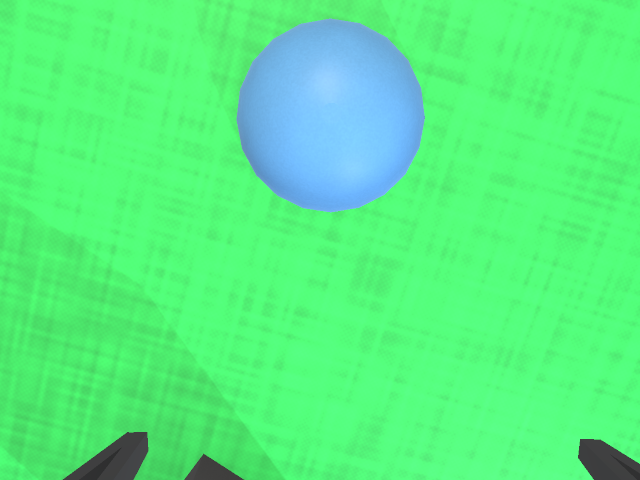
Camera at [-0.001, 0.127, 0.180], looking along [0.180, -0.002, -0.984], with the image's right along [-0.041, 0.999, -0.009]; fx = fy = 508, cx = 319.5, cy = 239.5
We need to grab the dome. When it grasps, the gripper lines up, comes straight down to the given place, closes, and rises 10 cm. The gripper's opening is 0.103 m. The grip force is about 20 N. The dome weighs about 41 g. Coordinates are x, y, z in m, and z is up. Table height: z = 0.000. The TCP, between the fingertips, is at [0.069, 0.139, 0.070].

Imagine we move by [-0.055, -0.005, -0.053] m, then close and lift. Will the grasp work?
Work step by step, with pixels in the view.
Open fingertips: [183, 191] and [503, 195]
Their height above the table: 0.017 m
Way in: clear.
The fingers overlap it by 0.007 m from their tips.
They meet a corner or a slope.
That's too steep for friction to hold.
Answer: No

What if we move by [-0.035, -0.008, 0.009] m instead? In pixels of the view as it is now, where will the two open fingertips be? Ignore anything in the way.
[89, 311] and [583, 318]

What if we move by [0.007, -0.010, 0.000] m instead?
[107, 466] and [533, 473]

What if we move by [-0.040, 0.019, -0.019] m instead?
[241, 263] and [634, 268]

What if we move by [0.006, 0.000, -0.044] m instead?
[194, 381] and [509, 386]
